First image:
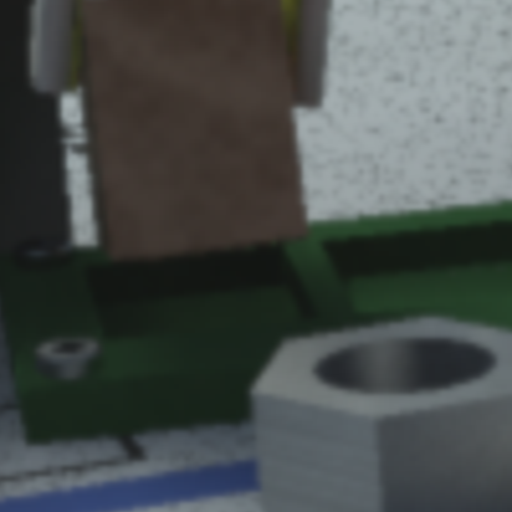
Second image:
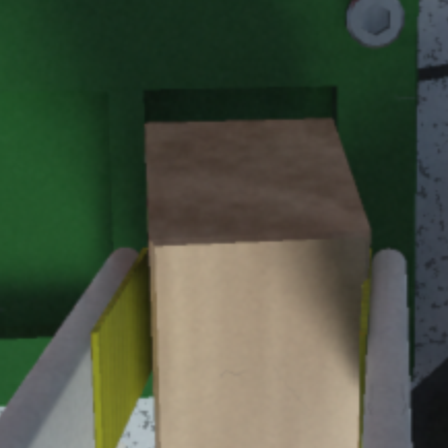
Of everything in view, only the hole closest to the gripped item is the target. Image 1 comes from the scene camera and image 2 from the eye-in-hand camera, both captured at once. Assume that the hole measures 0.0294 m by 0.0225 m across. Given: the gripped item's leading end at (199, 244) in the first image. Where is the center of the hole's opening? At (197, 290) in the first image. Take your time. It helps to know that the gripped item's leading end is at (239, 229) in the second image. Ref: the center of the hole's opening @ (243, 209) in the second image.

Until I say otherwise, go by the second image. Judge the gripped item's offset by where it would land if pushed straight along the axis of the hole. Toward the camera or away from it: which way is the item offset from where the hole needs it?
Away

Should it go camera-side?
Yes.

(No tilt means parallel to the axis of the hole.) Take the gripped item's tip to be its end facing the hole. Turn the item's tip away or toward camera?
away
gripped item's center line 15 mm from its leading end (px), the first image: (183, 107)
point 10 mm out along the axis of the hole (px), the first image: (189, 201)
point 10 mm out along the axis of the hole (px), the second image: (249, 231)
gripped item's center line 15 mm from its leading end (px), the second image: (250, 294)
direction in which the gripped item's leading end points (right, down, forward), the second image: [-0.19, -0.41, 0.89]
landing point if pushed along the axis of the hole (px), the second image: (236, 218)
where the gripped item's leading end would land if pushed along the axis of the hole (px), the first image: (203, 287)
